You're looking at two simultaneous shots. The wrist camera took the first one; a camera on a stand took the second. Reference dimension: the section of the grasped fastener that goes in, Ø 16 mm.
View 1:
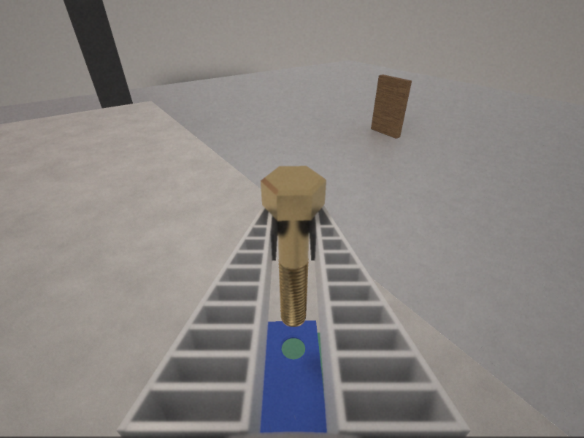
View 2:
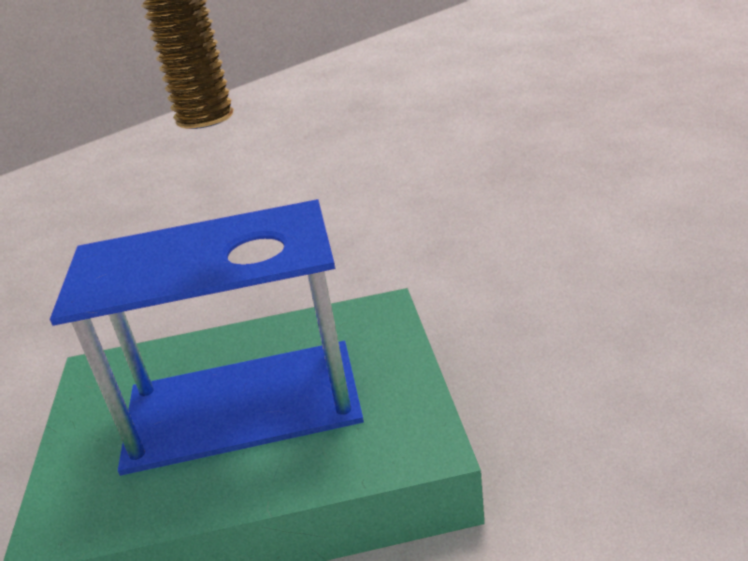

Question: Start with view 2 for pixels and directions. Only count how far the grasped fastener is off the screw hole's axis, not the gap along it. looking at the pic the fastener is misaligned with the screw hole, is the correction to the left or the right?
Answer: to the right
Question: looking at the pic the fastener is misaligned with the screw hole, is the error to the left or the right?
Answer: to the left
